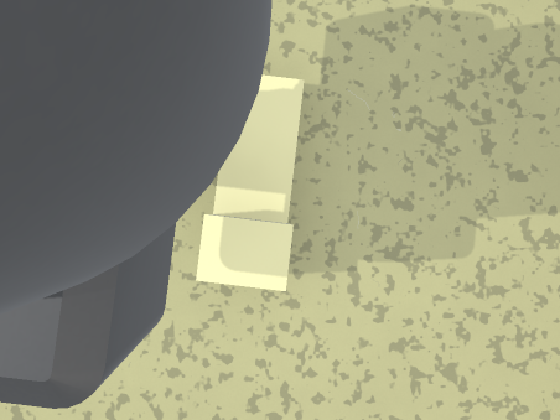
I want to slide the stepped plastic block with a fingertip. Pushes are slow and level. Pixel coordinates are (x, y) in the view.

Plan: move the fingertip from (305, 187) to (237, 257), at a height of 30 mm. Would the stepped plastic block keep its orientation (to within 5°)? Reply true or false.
false
